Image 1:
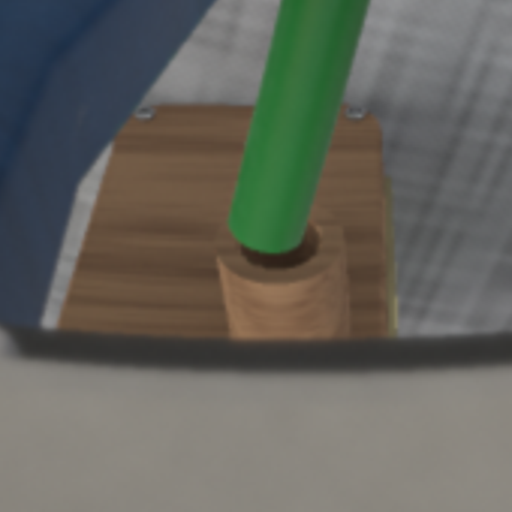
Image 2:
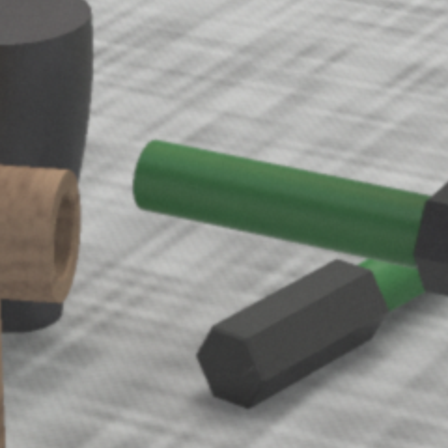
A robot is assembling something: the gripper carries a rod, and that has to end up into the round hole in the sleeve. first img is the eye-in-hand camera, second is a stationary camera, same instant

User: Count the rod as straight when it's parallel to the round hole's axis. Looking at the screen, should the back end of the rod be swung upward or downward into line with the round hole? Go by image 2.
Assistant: upward
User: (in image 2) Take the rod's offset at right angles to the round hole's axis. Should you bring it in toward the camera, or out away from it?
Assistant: Out away from it
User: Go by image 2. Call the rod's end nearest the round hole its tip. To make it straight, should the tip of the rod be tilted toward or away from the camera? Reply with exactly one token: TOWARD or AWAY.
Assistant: TOWARD
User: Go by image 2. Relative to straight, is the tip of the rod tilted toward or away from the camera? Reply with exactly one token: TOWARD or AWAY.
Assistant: AWAY
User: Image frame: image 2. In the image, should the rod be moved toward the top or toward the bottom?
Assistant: Bottom
